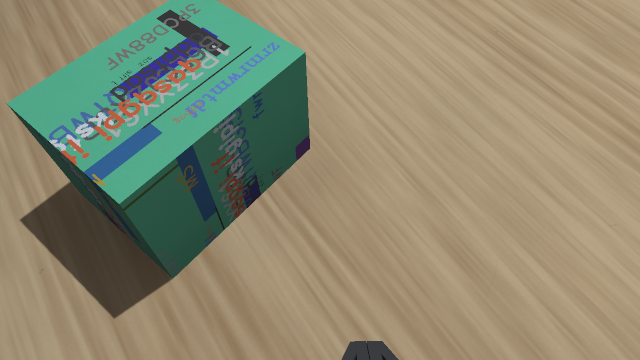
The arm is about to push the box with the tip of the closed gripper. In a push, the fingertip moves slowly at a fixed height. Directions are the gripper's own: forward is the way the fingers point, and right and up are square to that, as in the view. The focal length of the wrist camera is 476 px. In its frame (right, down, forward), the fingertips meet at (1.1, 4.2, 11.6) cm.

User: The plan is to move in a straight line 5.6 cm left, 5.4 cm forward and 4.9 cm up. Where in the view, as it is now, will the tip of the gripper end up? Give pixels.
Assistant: (182, 125)

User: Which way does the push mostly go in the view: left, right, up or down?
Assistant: up

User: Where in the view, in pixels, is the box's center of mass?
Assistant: (182, 129)

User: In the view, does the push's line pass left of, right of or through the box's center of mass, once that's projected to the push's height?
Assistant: Through it

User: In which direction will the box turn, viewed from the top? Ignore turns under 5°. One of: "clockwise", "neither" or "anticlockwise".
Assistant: neither

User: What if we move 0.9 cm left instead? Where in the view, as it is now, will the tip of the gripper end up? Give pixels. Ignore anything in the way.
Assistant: (329, 354)

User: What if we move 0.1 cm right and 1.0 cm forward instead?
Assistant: (366, 330)

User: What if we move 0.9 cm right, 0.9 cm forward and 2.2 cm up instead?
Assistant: (398, 256)
